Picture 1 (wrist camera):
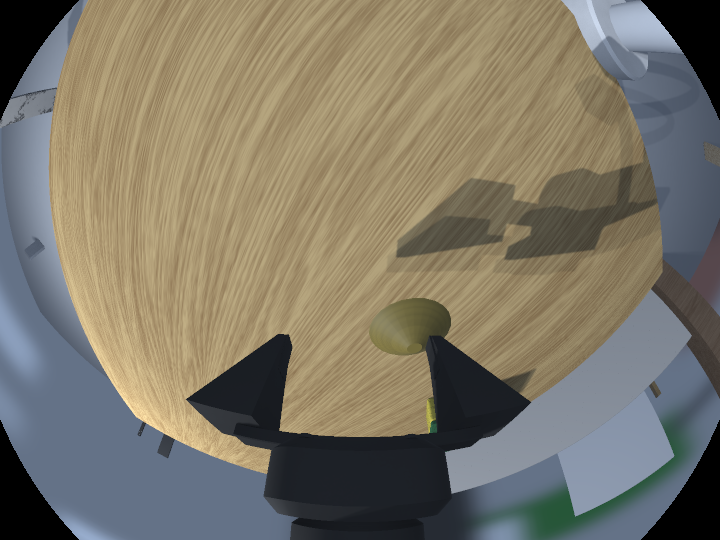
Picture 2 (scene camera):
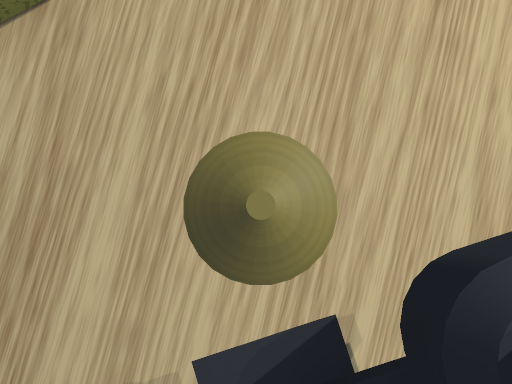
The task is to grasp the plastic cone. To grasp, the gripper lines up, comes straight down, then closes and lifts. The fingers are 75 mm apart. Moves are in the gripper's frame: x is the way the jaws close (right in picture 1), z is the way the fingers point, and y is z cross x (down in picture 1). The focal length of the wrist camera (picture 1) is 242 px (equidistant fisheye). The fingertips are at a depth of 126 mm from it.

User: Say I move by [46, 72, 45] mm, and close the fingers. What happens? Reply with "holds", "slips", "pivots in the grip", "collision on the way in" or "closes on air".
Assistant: slips

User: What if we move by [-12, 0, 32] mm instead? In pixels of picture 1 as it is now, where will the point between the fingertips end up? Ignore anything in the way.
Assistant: [340, 304]

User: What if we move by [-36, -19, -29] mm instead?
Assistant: [272, 361]

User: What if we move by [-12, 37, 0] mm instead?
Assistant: [340, 378]
